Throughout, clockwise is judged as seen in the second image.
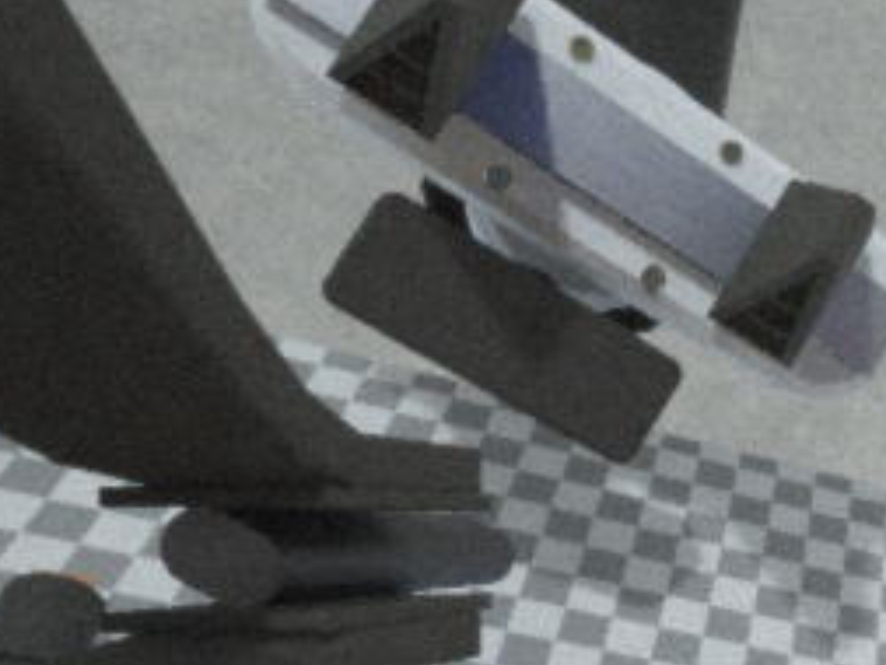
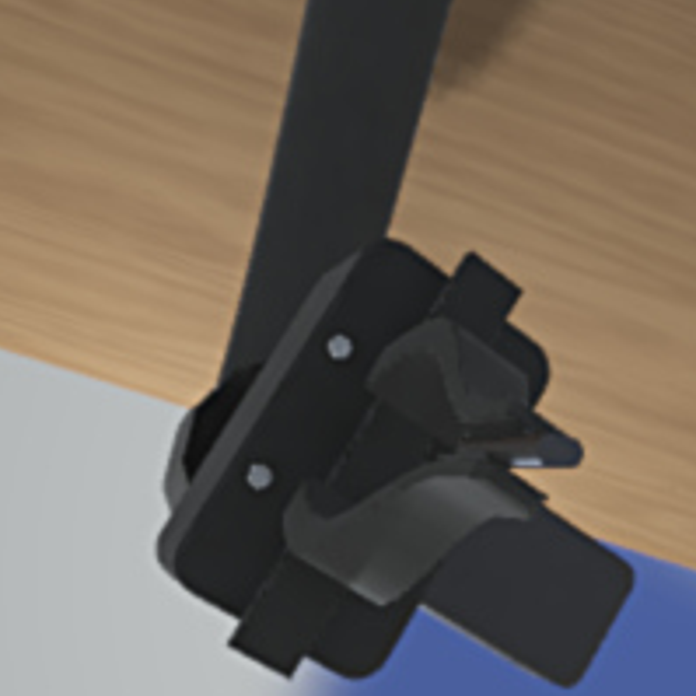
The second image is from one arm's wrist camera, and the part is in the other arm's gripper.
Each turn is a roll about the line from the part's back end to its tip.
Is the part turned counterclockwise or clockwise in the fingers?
Counterclockwise
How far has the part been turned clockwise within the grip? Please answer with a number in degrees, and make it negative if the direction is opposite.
-27
